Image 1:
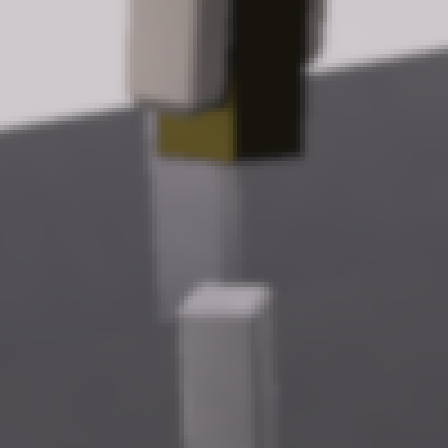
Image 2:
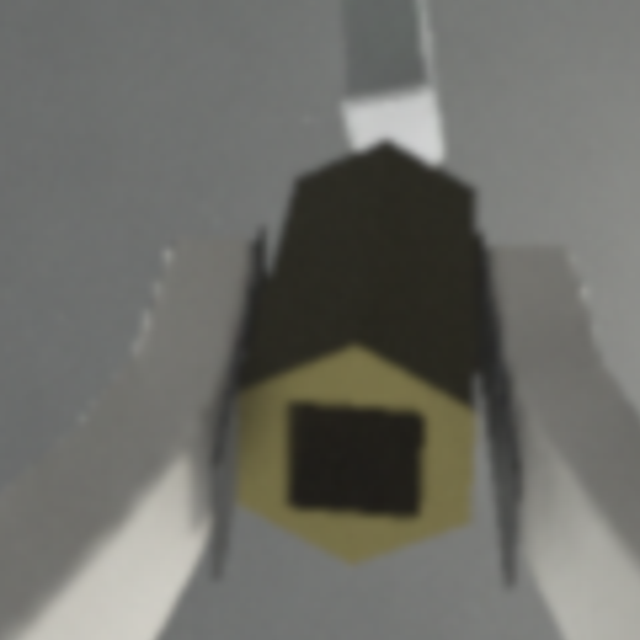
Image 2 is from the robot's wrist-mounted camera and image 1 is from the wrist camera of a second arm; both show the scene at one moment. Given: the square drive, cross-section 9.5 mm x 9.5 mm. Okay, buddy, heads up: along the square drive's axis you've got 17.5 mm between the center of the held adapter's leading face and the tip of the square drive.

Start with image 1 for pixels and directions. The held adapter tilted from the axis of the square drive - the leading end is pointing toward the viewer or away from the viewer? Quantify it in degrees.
toward, 4 degrees

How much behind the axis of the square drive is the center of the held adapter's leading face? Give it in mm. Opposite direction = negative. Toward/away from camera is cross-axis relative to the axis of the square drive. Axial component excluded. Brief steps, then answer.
Image 1: leading end at (227, 151), square drive at (225, 296)
Image 2: leading end at (384, 226), square drive at (394, 134)
Let g be the gap along the axis, d the offset away from image 1's camera, and s the offset to the right in image 1
s ≈ 1.0 mm
In image 1 it looks 16.9 mm out along the axis: 0.95 g + 0.32 d = 16.9
In image 2 it looks -1.3 mm across the axis (right is positive): -0.92 d - 0.39 s = -1.3
Solving: g = 17.5 mm, d = 1.0 mm
So: 1.0

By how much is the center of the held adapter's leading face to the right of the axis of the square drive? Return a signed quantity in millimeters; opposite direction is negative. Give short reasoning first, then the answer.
Leading end at (227, 151), square drive at (225, 296)
Gap along the axis ≈ 17.5 mm
Pushed straight on, it lands at (233, 293)
Its miss has a component of 8.3 px to the right
Scale that way ≈ 8.34 px/mm
Offset = 8.3 / 8.34 = 1.0 mm
So: 1.0

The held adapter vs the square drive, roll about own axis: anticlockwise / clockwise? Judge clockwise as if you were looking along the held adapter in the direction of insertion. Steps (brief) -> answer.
Across its leading end, its midline runs from (159, 144) to (299, 158)
Matched to the square drive, that would run from (152, 147) to (304, 155)
So it's rolled about 13° clockwise
So: clockwise

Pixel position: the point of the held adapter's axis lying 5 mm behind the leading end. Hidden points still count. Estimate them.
(228, 108)

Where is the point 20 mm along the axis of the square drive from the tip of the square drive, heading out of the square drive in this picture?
(217, 132)

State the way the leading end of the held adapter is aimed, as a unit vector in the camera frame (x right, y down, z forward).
[0.00, 0.96, 0.29]

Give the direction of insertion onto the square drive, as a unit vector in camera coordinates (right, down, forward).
[0.07, 0.93, 0.35]

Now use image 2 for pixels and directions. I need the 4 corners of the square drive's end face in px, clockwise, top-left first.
(349, 109), (423, 95), (437, 158), (365, 172)

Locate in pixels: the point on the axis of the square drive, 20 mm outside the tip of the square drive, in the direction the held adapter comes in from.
(400, 246)

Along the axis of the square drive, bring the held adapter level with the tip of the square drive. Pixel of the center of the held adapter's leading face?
(381, 130)

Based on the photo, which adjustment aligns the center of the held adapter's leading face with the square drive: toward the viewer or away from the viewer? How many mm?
away, 0.5 mm
